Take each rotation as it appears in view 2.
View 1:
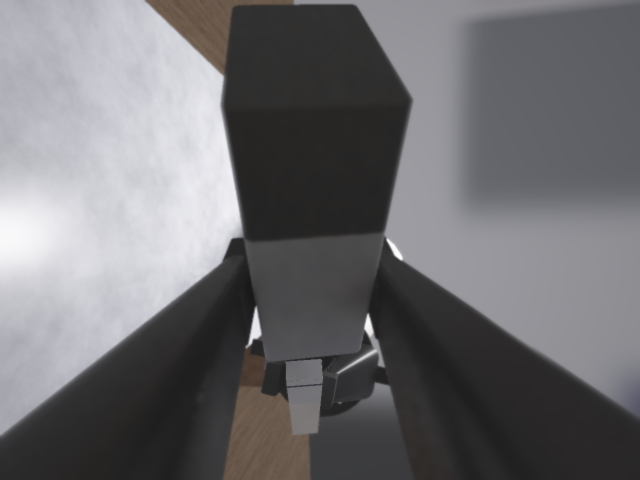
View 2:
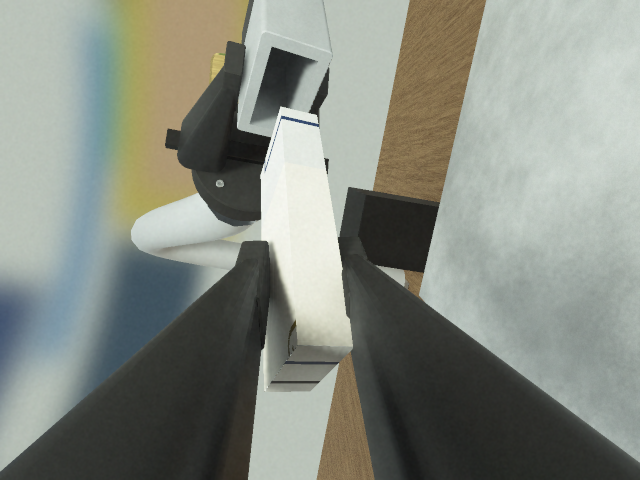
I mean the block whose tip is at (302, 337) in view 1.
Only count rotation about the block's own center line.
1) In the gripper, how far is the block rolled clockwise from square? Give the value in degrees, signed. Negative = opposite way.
+18.2
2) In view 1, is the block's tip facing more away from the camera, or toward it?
toward
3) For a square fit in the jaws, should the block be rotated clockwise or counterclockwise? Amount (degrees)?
counterclockwise, 18.2°
